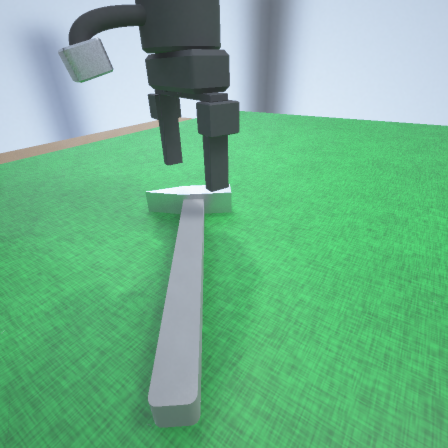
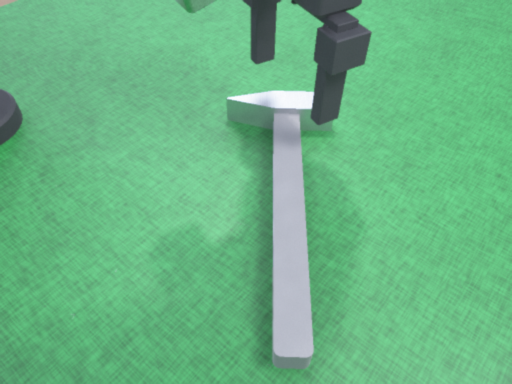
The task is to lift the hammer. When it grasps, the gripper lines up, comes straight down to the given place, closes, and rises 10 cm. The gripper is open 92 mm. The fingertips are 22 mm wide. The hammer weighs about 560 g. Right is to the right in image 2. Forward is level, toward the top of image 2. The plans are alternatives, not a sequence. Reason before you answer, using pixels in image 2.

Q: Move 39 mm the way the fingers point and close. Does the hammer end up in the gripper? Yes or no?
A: Open fingertips: (264, 95) and (314, 147)
Their height above the table: 14 mm
Way in: clear.
The fingers overlap it by 13 mm from their tips.
Width at the pads: 70 mm
Once gripped, the pads press on it about 35° from head-on.
Weight: about 560 g
Center of mass: (289, 121), 8 mm horizontally from the middle of where it's gripped
The pads can hold that.
Answer: Yes

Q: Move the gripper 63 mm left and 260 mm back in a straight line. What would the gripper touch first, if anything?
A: Path of the gripper's tip: (291, 85) to (194, 383)
Height above the table: 53 mm to 53 mm
Nothing is in the way.
Answer: Nothing
